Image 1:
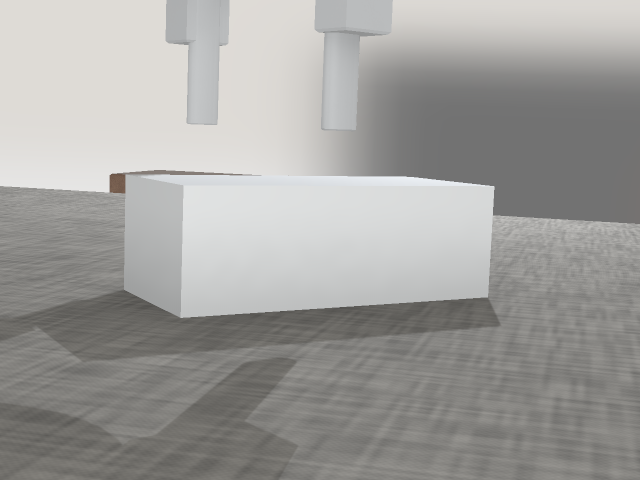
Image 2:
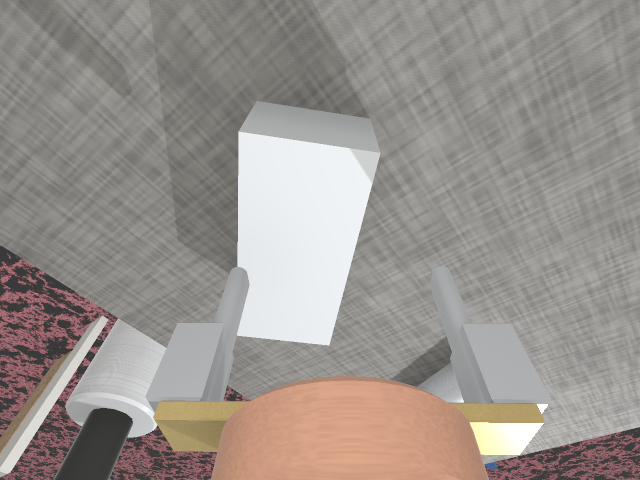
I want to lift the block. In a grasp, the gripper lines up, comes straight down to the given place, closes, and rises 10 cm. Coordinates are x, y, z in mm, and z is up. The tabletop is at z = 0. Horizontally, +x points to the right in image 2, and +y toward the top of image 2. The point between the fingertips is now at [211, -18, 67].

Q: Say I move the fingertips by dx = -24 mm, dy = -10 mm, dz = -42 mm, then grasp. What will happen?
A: It's held firmly, and lifts cleanly.
